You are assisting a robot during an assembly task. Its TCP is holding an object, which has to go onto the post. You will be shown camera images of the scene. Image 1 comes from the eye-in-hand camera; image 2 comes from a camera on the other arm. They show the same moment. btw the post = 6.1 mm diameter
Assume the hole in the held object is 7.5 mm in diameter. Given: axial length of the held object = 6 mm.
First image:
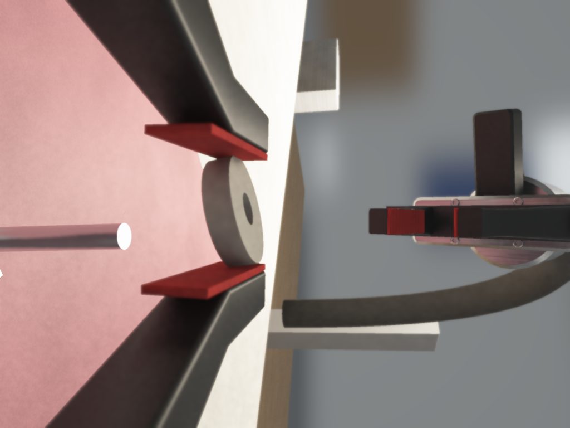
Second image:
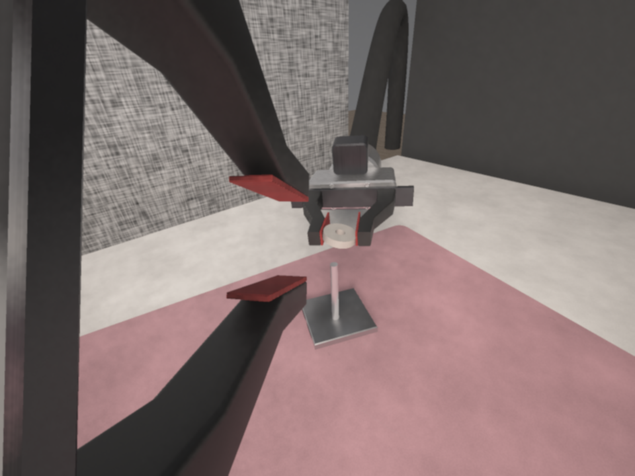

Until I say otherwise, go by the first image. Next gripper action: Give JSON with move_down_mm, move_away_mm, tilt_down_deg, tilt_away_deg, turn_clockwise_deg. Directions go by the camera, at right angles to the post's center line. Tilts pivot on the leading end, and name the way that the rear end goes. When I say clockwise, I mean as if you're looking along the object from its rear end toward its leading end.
{"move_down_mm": 4.4, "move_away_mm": -0.1, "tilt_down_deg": 10, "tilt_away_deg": 0, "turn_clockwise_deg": 0}
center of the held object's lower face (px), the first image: (222, 214)
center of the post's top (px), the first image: (124, 236)
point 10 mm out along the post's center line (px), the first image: (164, 235)
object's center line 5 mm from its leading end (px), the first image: (243, 209)
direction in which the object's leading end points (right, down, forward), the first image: [-0.97, 0.21, 0.14]
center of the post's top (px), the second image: (333, 264)
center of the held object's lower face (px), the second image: (338, 239)
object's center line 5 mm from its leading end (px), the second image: (340, 233)
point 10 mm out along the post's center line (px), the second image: (333, 254)
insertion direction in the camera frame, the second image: [0.05, 0.85, 0.52]
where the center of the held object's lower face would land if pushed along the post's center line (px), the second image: (339, 264)
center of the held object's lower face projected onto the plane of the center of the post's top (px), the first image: (124, 217)
